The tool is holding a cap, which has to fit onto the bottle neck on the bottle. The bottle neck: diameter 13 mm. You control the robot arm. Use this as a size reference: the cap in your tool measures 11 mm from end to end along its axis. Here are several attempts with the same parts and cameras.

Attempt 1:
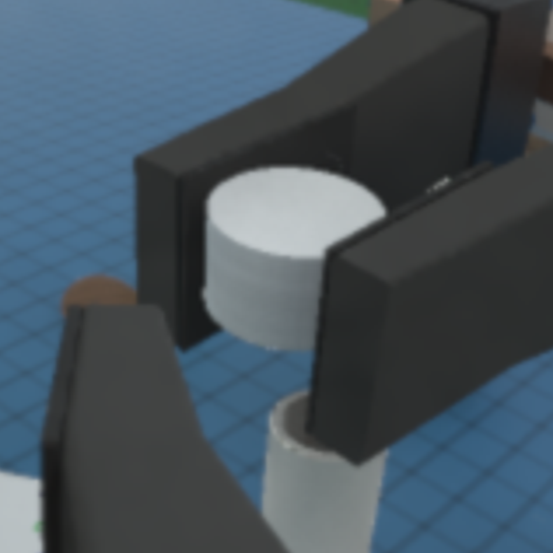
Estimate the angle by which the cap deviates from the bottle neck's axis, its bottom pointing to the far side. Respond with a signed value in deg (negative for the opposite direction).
4

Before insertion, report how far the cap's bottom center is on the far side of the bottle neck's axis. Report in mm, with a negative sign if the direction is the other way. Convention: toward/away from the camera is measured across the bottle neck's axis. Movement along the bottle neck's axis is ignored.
4.4
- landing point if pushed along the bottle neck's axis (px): (281, 393)
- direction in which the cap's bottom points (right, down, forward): [0.02, 0.73, 0.69]
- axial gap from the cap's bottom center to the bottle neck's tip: 11.7 mm

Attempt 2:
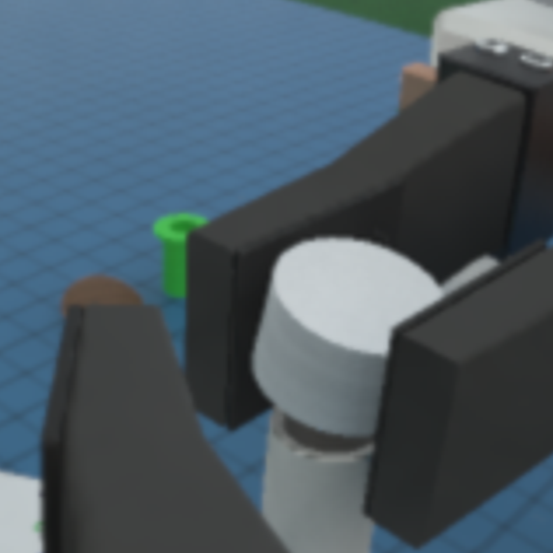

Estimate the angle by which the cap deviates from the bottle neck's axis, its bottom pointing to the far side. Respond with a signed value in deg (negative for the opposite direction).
7

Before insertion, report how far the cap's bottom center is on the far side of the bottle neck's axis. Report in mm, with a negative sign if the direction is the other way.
0.0
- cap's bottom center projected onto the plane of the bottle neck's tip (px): (329, 422)
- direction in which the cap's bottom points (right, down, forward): [-0.11, 0.67, 0.73]
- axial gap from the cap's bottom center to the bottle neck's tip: 6.0 mm

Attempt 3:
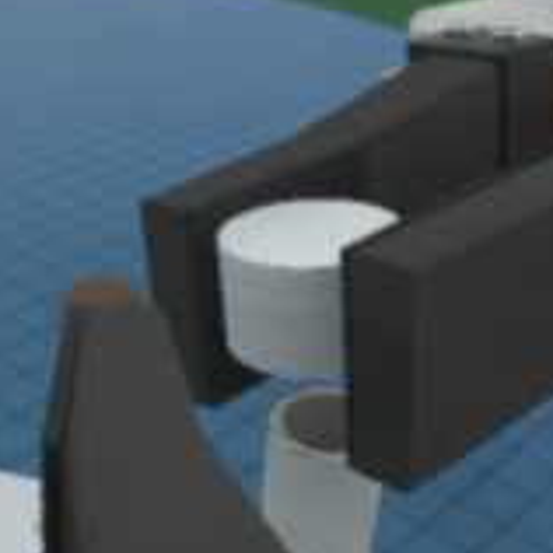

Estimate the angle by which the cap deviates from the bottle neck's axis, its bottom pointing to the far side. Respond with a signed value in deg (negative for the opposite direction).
-5

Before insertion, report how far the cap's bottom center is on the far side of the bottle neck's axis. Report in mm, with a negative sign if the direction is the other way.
-3.1
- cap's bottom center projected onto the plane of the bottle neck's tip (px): (306, 437)
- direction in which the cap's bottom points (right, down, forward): [0.13, 0.84, 0.53]
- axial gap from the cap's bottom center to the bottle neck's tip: 12.3 mm

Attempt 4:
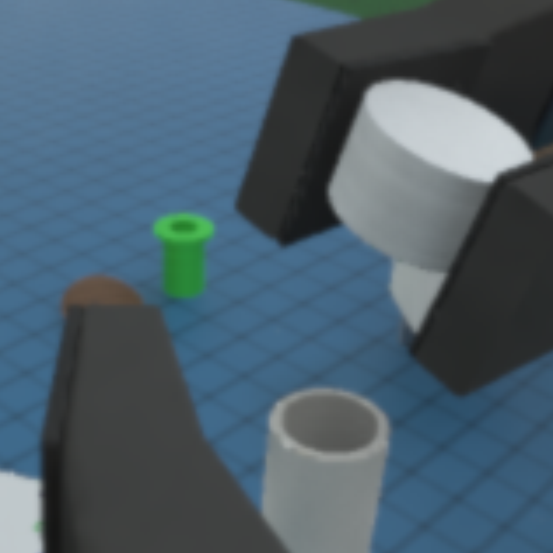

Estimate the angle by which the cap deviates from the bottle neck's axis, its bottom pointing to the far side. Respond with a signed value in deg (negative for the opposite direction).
5

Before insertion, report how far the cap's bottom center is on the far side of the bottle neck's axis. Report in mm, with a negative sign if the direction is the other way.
7.5
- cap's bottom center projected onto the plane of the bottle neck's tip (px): (385, 390)
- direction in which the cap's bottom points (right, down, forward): [-0.21, 0.65, 0.73]
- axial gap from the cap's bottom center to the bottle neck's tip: 21.2 mm
